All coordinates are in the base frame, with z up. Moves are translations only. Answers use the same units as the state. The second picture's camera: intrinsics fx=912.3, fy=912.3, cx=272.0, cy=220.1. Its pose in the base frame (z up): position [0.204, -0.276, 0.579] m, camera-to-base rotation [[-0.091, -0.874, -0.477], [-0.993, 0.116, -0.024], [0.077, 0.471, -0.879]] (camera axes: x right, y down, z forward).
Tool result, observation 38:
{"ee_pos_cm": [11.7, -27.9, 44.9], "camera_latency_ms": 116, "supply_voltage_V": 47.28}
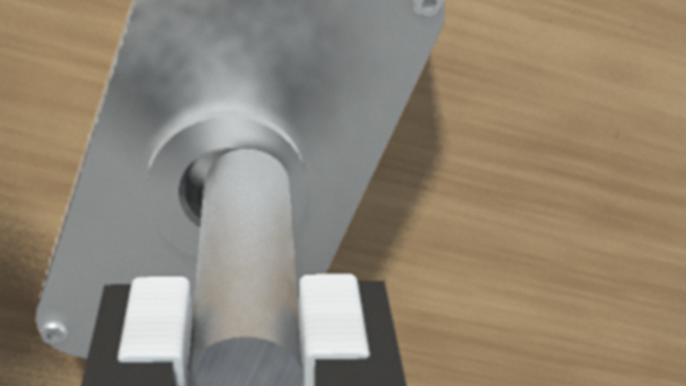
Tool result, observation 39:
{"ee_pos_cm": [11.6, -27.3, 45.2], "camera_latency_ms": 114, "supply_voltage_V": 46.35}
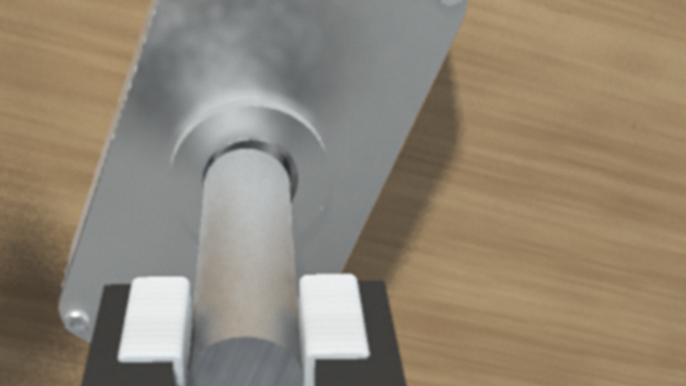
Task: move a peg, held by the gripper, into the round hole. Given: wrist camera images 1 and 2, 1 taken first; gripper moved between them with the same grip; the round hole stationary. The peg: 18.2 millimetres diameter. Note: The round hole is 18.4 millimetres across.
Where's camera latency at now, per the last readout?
114 ms
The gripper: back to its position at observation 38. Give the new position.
[11.7, -27.9, 44.9]
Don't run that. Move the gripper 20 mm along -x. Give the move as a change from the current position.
[-2.0, 0.0, 0.0]
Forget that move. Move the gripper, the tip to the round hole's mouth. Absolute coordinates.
[11.6, -27.4, 44.9]
